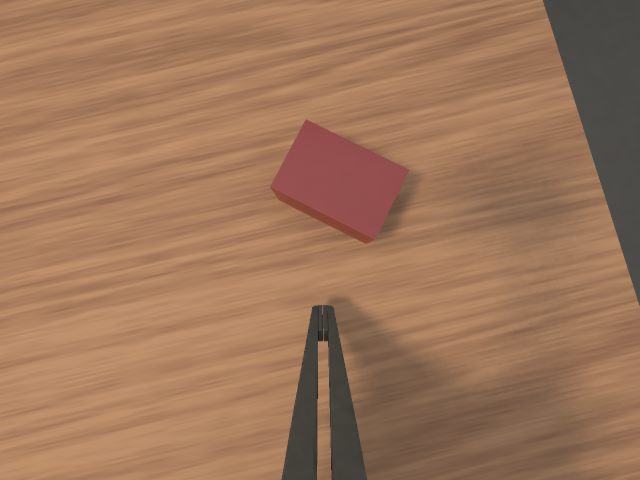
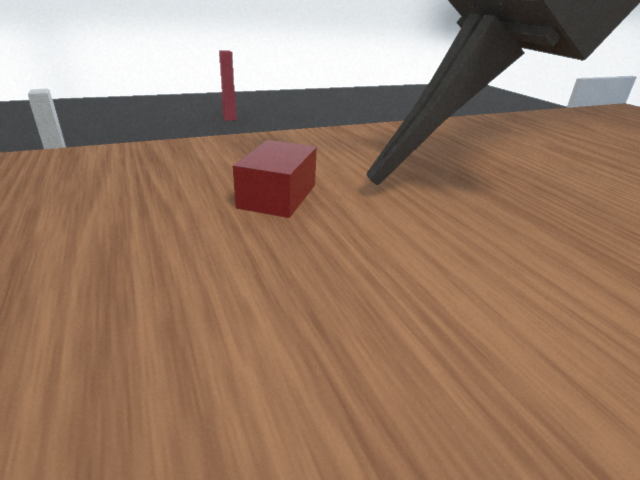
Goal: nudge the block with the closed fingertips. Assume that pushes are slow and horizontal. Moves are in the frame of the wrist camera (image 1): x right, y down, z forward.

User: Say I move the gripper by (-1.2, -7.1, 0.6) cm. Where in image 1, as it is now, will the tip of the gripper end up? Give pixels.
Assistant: (300, 178)

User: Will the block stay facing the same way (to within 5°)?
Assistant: No.
